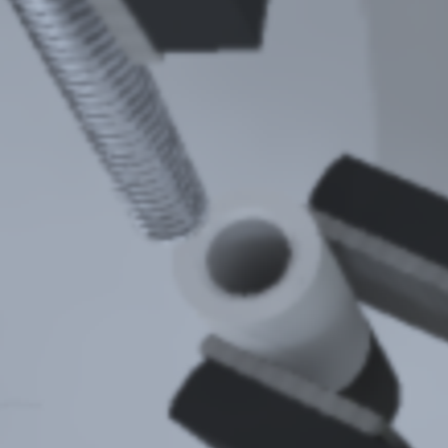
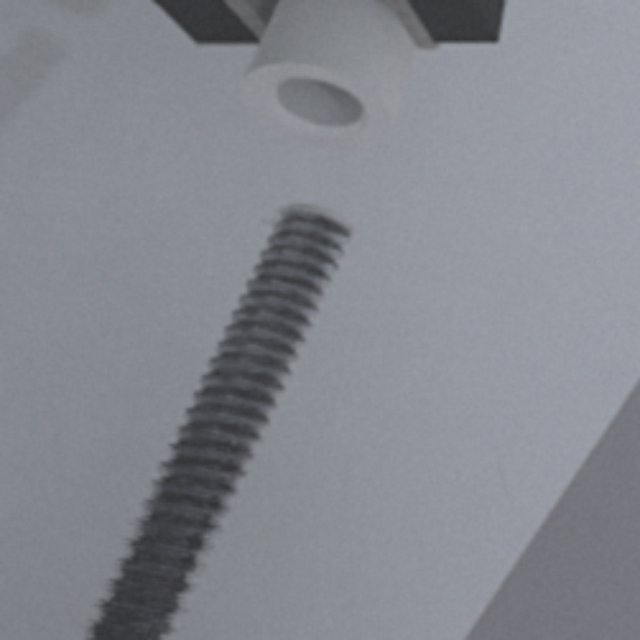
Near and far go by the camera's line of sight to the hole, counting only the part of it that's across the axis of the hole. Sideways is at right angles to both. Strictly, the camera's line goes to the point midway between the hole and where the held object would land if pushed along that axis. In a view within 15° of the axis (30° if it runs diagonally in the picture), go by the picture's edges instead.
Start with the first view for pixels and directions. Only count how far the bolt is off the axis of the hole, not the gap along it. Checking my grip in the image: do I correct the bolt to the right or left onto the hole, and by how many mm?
Right, 4 mm

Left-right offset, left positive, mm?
4 mm

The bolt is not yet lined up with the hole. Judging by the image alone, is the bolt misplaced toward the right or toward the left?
Toward the left

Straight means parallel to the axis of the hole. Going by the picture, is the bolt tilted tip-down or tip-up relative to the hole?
tip-down

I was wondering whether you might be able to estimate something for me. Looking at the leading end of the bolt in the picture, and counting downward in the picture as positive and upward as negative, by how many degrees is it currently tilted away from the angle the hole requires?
+11°
